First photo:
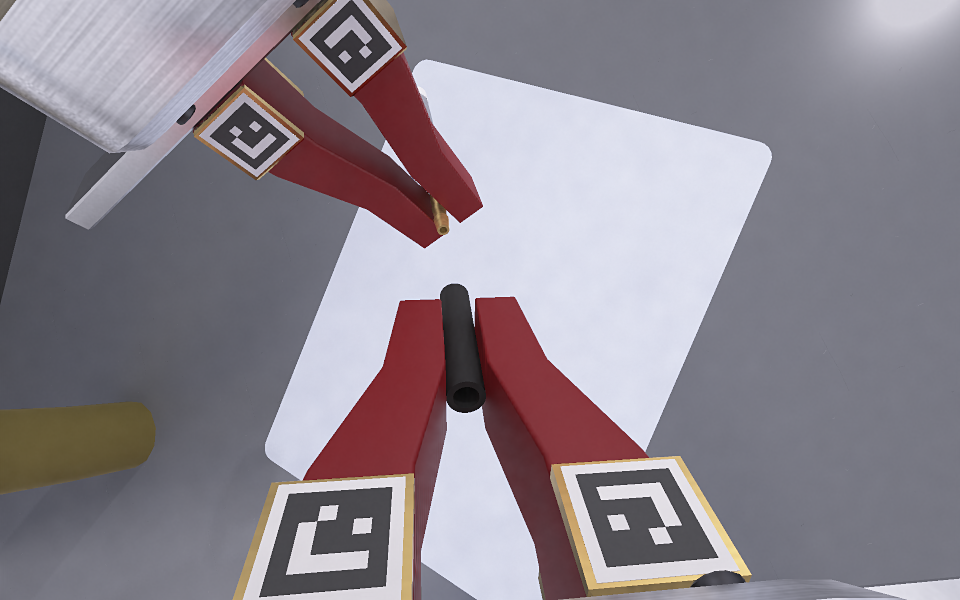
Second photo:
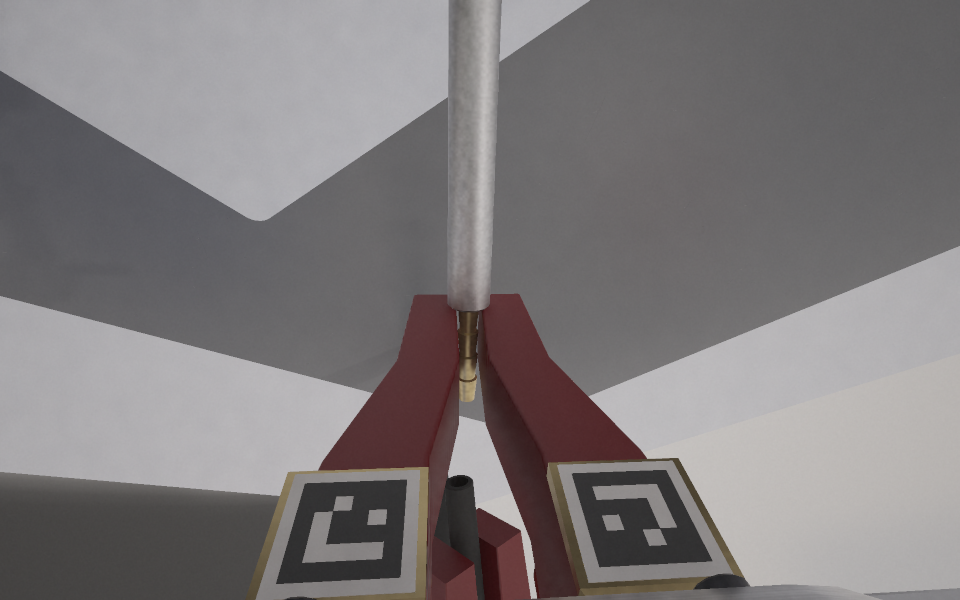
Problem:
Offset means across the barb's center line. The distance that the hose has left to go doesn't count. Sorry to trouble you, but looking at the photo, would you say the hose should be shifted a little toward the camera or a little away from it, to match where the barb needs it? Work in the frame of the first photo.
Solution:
toward
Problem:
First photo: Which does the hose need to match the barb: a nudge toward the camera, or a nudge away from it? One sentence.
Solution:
It needs a nudge toward the camera.
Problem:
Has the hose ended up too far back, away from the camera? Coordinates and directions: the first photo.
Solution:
Yes
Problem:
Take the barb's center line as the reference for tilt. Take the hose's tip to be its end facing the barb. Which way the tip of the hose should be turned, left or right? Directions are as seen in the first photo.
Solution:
It should be turned to the left.
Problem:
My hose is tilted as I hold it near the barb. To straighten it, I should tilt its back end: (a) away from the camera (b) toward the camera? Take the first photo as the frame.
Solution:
a
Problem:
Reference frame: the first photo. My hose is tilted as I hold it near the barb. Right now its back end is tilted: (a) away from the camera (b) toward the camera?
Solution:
b
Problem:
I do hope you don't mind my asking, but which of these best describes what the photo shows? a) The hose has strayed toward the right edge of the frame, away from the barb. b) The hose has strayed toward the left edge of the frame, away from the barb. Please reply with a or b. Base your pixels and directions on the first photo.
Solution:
b
